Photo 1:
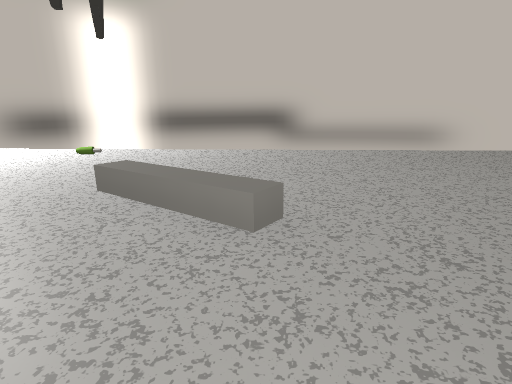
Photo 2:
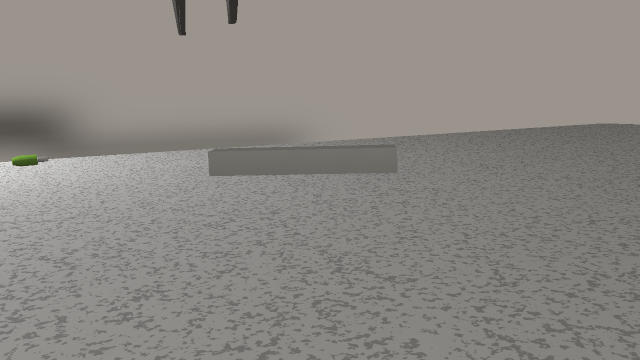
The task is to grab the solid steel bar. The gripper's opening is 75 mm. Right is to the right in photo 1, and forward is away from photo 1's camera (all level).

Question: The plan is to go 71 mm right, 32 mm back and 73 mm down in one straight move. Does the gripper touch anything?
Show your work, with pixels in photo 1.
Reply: Path of the gripper's tip: [82, 26] to [181, 133]
Height above the table: 118 mm to 45 mm
Nothing is in the way.
Answer: No
